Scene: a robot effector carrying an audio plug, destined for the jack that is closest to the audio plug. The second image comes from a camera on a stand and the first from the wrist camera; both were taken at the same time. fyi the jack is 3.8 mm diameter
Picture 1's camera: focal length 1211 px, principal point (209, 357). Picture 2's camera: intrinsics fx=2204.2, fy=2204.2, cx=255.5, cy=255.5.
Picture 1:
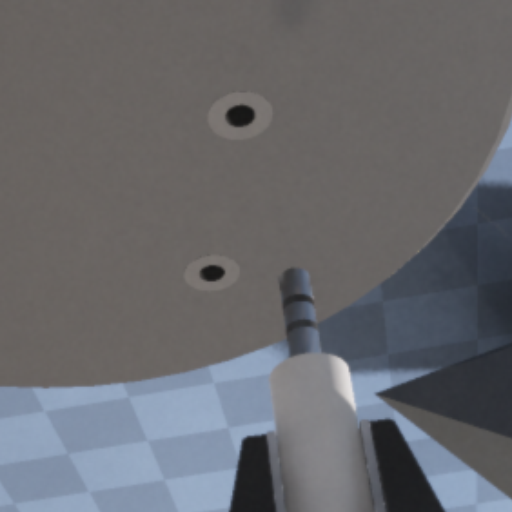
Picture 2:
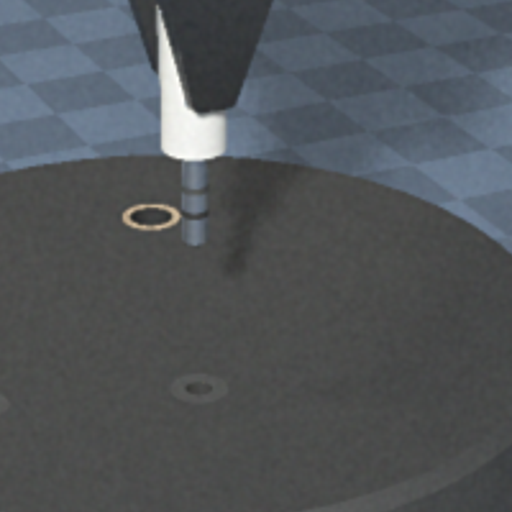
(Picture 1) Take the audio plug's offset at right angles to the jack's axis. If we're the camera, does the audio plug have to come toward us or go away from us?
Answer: toward us

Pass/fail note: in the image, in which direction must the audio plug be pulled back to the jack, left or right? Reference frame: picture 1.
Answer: Left

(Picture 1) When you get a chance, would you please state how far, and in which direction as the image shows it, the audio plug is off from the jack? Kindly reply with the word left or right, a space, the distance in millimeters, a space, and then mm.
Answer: right 3.6 mm

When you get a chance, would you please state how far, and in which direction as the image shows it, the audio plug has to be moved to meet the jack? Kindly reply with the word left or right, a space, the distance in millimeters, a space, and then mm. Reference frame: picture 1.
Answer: left 3.6 mm
